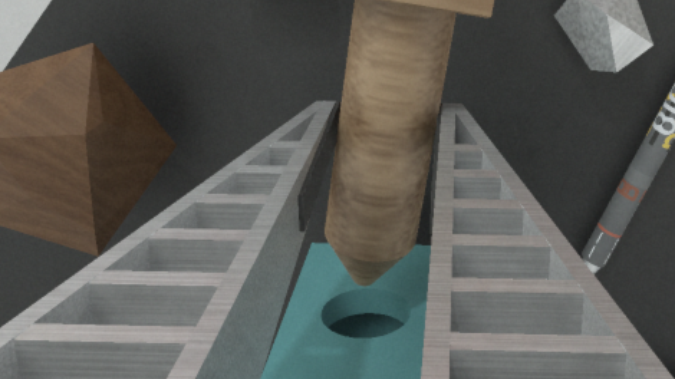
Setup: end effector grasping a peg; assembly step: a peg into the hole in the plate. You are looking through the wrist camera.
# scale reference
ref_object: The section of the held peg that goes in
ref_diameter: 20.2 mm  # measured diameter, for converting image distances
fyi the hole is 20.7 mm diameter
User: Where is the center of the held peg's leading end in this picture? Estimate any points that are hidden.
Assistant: (363, 279)
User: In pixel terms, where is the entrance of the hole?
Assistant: (366, 312)
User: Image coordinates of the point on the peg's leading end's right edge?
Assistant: (374, 280)
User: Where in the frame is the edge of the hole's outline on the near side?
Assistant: (366, 338)
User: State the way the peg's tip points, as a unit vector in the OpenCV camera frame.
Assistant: [-0.16, 0.93, 0.34]
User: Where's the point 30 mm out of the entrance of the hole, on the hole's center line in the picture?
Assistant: (364, 191)
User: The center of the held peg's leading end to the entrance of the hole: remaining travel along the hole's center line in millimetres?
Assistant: 10.2 mm
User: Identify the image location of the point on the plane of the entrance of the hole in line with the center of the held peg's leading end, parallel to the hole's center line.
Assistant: (364, 319)
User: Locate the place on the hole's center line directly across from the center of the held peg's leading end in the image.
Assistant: (365, 272)
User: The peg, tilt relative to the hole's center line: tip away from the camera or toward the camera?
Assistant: away
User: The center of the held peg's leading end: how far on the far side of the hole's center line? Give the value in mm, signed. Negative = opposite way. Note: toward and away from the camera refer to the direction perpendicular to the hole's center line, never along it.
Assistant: -3.2
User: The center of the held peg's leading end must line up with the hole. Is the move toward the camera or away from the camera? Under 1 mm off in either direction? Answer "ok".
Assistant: away
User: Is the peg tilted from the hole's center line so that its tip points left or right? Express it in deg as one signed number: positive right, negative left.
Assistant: -8
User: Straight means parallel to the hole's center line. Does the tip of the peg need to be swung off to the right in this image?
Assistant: Yes.
